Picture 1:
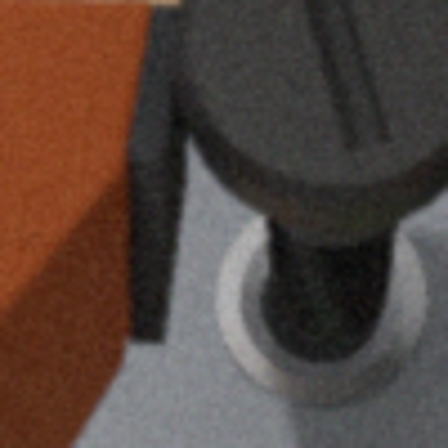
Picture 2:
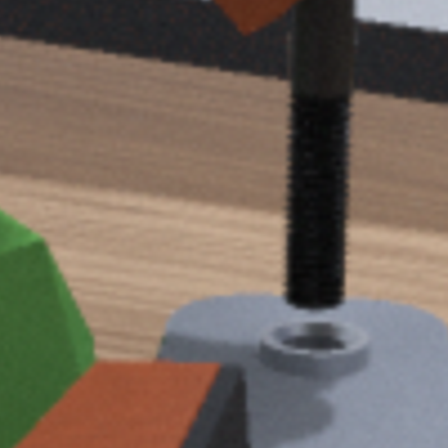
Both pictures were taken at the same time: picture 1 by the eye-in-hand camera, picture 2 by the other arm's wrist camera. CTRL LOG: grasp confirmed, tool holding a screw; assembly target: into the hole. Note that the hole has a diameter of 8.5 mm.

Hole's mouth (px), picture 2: [315, 336]
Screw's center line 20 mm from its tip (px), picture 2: [319, 147]
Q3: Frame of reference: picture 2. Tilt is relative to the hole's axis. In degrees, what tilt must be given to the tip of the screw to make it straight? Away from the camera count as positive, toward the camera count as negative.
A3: -2°
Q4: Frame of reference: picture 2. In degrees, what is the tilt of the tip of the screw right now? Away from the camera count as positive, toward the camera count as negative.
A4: +2°
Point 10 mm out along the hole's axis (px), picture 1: [317, 266]
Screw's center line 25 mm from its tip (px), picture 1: [333, 189]
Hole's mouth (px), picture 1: [321, 297]
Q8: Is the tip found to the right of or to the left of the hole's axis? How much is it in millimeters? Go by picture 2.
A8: 0 mm
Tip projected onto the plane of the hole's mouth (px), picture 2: [312, 337]
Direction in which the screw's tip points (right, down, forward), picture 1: [0.03, 0.31, 0.95]
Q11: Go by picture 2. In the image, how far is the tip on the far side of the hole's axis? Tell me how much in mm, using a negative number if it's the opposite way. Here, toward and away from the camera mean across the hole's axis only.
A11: -1
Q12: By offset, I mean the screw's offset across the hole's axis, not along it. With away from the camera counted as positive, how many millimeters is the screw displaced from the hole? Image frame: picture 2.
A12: -1 mm
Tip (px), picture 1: [330, 284]
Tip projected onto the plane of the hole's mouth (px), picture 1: [332, 299]
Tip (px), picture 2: [313, 300]
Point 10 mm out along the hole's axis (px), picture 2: [317, 261]
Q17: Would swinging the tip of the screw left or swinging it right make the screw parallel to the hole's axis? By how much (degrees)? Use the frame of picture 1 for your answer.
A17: 2° right
